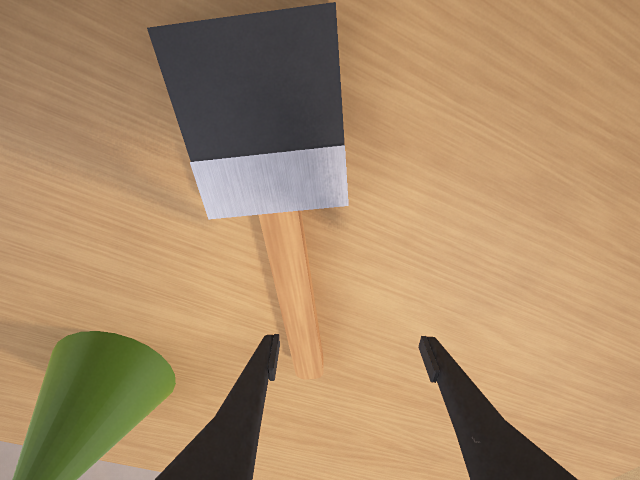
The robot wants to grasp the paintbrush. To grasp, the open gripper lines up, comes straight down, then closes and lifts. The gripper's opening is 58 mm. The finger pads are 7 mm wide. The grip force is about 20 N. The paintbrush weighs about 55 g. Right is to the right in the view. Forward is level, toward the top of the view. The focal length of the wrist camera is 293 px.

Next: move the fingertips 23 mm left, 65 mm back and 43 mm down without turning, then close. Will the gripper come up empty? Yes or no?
No

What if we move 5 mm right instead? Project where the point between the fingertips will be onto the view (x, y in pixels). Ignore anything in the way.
(361, 340)

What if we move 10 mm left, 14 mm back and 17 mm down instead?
(324, 331)

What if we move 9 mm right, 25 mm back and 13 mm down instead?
(362, 354)
